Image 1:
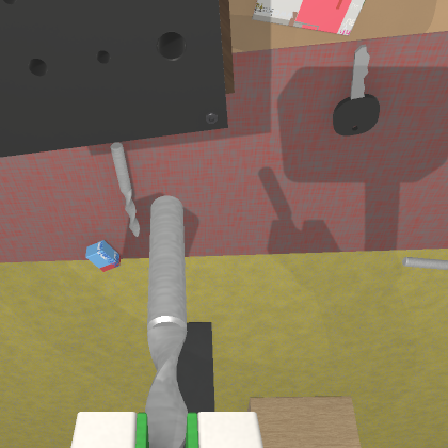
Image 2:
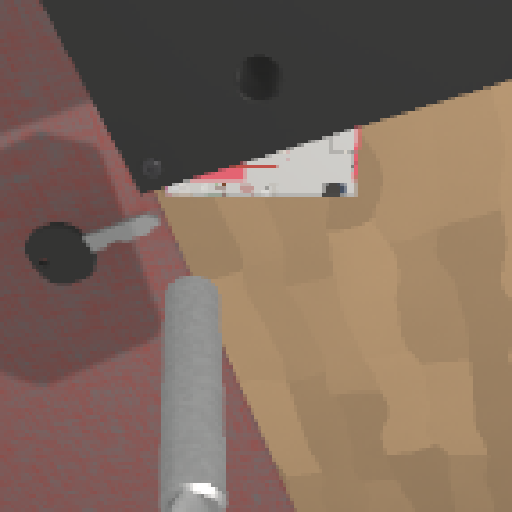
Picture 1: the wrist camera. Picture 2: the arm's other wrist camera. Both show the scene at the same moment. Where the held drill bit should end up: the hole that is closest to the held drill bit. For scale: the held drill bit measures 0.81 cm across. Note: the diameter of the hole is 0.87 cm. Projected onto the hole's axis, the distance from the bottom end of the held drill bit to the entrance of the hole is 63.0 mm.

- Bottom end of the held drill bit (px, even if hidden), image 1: [167, 206]
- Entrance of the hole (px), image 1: [171, 46]
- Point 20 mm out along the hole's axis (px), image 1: [170, 86]
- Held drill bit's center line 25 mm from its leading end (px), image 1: [167, 278]
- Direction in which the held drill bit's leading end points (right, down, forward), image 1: [0.00, -0.78, 0.63]
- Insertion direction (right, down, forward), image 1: [0.01, -0.86, 0.52]
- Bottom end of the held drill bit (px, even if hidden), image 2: [192, 294]
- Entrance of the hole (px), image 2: [259, 79]
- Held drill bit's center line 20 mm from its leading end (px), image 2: [192, 391]
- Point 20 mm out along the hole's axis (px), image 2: [248, 136]
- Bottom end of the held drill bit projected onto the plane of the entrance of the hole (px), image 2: [237, 80]
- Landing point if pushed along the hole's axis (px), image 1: [169, 58]
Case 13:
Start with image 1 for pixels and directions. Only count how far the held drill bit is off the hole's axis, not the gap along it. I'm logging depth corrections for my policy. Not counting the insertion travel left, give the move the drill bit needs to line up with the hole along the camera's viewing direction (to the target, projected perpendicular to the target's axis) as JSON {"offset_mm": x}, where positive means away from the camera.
{"offset_mm": -4.1}
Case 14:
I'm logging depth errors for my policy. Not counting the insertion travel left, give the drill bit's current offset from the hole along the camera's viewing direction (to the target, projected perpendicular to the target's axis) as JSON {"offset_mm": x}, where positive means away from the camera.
{"offset_mm": 4.1}
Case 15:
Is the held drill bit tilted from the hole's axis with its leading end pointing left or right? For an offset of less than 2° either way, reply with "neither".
neither
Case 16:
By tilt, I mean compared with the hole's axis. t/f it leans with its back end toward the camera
true
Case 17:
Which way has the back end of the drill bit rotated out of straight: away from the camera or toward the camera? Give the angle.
Toward the camera, 8°
